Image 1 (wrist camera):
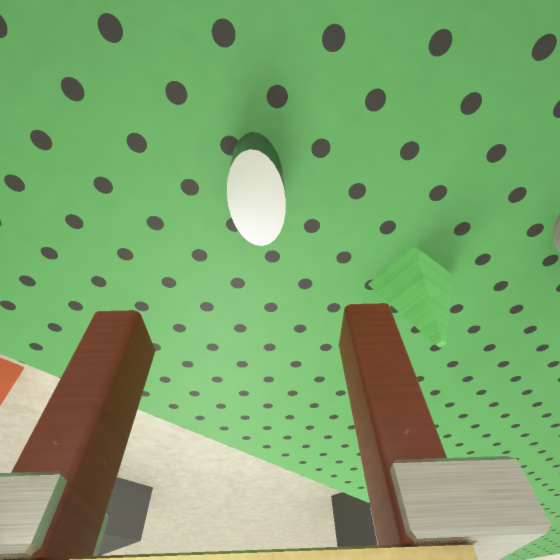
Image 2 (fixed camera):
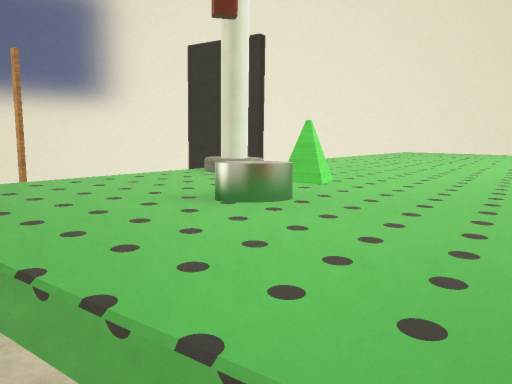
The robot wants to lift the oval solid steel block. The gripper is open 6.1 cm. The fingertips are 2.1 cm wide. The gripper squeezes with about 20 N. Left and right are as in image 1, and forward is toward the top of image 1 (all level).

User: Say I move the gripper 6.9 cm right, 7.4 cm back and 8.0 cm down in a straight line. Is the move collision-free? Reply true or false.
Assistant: true
